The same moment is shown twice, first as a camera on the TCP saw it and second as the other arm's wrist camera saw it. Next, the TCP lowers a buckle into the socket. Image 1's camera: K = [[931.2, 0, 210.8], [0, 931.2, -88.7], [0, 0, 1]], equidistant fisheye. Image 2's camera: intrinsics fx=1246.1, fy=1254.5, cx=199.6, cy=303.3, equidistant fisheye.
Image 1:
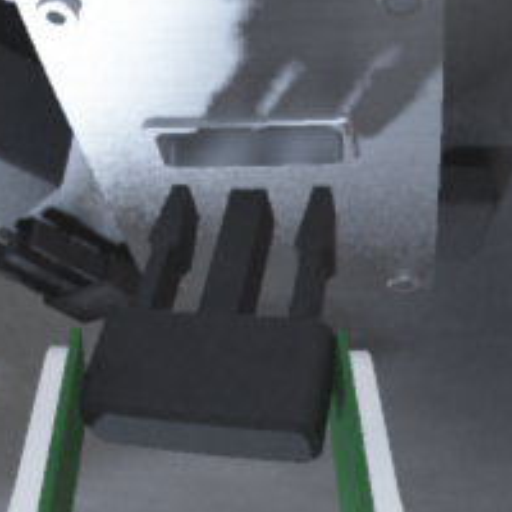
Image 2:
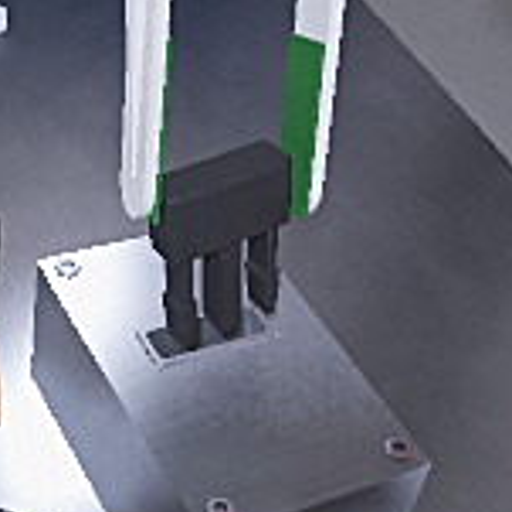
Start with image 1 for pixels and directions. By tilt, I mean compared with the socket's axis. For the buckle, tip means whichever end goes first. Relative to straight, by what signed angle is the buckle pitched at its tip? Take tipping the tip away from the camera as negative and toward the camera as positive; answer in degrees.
-8°
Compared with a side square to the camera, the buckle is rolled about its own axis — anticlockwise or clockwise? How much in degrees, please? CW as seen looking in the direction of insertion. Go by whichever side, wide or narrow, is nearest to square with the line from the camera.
anticlockwise, 19°
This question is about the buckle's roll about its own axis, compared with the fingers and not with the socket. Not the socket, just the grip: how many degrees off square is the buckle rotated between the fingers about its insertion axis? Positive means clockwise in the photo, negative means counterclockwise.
-13°
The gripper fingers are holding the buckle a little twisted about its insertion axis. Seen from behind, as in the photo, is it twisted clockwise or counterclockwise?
Counterclockwise
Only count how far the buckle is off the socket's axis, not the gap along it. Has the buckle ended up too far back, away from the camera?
Yes
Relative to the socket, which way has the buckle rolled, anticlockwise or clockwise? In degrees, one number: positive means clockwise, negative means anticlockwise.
-5
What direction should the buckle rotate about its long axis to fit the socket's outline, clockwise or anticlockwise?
clockwise
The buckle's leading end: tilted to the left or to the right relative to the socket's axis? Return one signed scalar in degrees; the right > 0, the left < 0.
7
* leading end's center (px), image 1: (254, 203)
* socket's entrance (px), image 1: (250, 149)
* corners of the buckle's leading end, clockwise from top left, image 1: (171, 184), (330, 185), (337, 220), (184, 217)
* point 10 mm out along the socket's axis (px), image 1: (245, 206)
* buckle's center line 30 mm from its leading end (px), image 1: (210, 376)
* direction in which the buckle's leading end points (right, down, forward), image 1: [0.21, -0.53, 0.82]
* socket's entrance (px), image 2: (207, 331)
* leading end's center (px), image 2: (222, 320)
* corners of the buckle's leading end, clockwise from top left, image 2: (166, 330), (256, 293), (276, 311), (186, 349)
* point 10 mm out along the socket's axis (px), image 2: (213, 299)
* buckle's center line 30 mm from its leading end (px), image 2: (221, 206)
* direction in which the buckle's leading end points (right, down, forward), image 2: [0.02, 0.79, 0.61]
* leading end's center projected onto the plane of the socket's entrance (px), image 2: (217, 343)
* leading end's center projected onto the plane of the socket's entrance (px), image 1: (257, 164)
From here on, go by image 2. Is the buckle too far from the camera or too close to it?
Too close to the camera, by 3.0 mm.
